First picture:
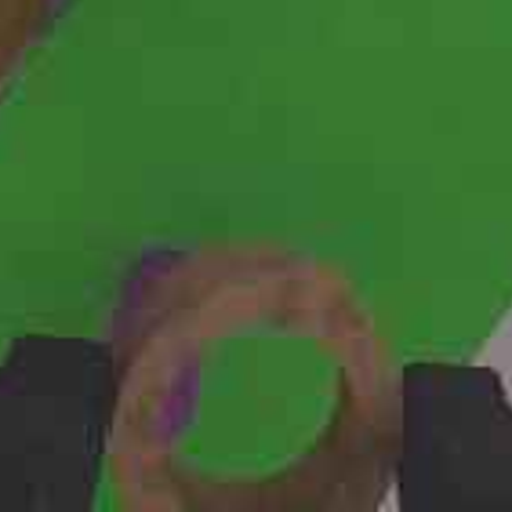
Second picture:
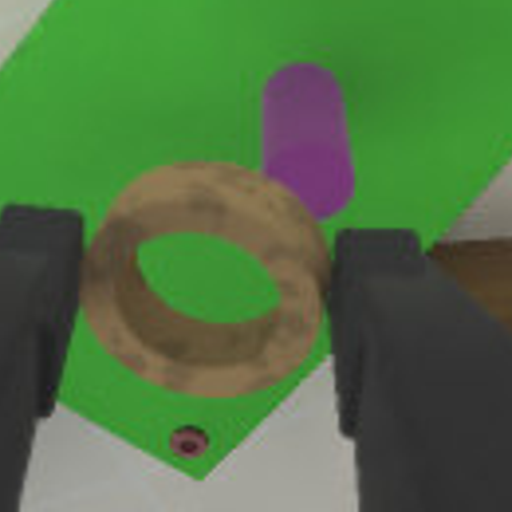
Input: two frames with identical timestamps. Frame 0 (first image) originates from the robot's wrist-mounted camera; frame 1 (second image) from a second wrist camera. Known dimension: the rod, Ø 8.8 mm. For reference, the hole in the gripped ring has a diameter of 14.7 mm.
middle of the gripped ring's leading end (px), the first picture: (245, 383)
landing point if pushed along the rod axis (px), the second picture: (216, 222)
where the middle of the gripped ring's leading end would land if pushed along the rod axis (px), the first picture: (249, 341)
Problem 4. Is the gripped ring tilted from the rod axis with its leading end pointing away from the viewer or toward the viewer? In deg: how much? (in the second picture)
0°
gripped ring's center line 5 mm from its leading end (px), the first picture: (254, 414)
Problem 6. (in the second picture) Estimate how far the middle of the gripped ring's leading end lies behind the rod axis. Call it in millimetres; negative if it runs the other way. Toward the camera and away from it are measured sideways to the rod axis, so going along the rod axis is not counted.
4
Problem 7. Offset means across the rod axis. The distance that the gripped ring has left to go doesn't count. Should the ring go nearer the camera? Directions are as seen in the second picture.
Yes
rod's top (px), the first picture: (142, 395)
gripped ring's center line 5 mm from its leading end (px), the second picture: (203, 287)
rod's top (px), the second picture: (309, 183)
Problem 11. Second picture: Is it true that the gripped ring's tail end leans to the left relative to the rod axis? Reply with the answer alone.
yes
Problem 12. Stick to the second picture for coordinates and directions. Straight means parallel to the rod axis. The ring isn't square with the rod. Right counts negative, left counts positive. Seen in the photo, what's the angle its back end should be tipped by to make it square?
-10°
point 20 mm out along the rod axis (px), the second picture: (319, 294)
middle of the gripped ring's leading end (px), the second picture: (215, 259)
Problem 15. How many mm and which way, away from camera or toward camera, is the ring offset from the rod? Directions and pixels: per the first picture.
6 mm toward the camera.
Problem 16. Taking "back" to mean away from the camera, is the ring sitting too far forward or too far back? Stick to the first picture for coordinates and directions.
too far forward
